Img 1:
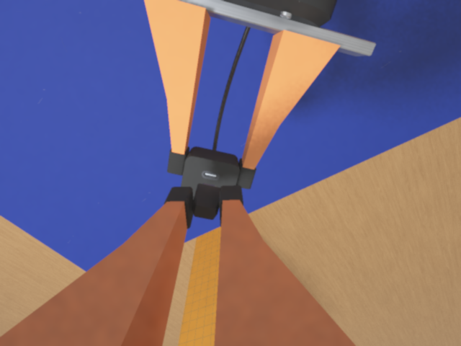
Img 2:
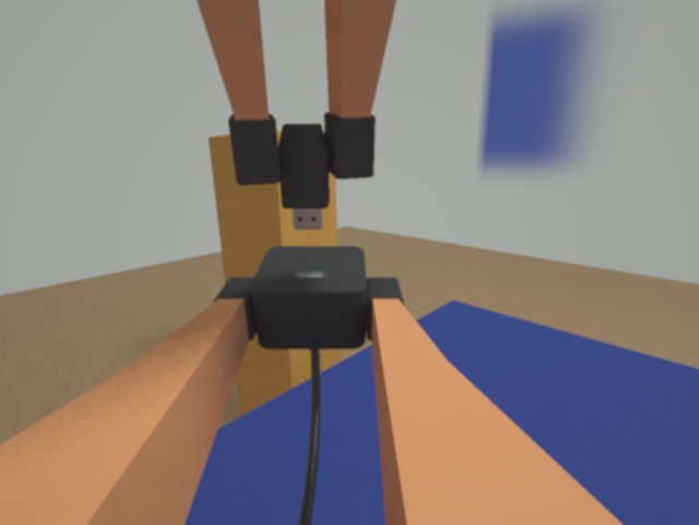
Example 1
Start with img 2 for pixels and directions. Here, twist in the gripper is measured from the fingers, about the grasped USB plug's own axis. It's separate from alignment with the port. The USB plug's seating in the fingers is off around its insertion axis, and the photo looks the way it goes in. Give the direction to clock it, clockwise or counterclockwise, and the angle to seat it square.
counterclockwise, 14°

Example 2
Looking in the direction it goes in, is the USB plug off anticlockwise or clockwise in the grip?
clockwise

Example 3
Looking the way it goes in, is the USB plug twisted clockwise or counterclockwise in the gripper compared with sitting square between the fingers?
It's twisted clockwise in the gripper.
